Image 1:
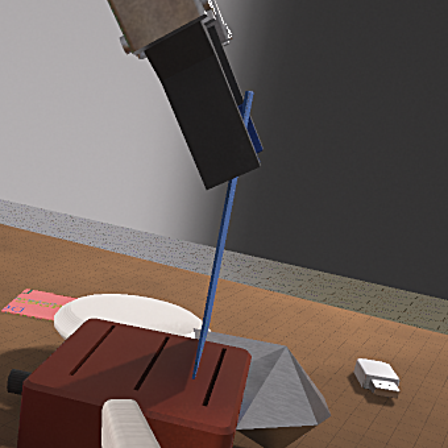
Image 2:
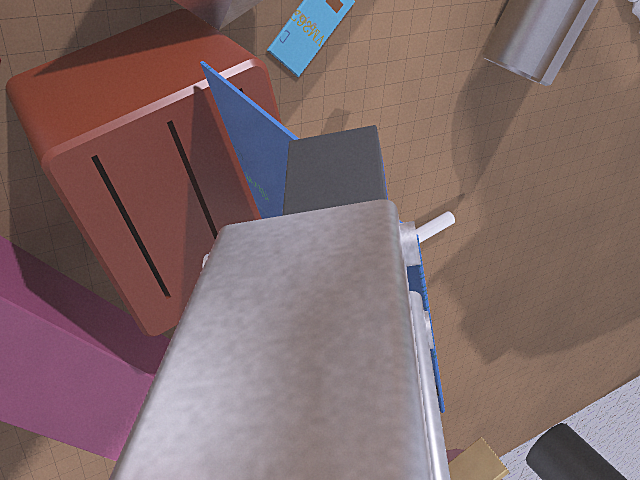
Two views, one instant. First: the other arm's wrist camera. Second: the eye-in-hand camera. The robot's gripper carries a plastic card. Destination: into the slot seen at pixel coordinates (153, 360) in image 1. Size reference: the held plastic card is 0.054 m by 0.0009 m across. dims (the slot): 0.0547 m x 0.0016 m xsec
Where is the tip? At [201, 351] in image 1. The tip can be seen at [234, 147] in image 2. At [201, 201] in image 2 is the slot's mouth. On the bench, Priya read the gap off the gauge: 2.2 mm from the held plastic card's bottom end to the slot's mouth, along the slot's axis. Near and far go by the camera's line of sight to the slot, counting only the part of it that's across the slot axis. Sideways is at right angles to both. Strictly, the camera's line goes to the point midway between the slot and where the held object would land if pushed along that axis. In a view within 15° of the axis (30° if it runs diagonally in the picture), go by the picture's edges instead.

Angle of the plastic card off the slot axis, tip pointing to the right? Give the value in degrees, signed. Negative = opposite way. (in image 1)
0
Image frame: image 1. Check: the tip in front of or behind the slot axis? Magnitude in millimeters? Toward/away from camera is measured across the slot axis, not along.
Behind, 11 mm
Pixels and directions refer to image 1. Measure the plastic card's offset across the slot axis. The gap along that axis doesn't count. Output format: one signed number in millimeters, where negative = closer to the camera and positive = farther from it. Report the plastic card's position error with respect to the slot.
11
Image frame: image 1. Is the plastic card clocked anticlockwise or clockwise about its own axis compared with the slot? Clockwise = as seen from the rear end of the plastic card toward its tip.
Anticlockwise
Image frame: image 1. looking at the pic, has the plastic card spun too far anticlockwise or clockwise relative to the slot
anticlockwise
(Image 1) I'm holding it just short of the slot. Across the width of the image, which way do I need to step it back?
To the left.
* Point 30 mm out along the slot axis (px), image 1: [167, 275]
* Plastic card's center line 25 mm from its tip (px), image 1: [214, 282]
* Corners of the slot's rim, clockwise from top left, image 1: [165, 336], [169, 337], [138, 389], [133, 388]
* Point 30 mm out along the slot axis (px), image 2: [246, 256]
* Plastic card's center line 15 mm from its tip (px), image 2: [259, 170]
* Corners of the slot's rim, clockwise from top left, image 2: [167, 125], [173, 122], [229, 262], [225, 265]
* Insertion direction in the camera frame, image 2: [-0.52, -0.51, 0.68]
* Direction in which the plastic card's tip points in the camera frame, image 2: [-0.52, -0.51, 0.68]
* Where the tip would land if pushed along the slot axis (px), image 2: [231, 144]
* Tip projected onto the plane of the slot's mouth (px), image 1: [199, 357]
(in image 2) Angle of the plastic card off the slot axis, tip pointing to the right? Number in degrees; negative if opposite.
0
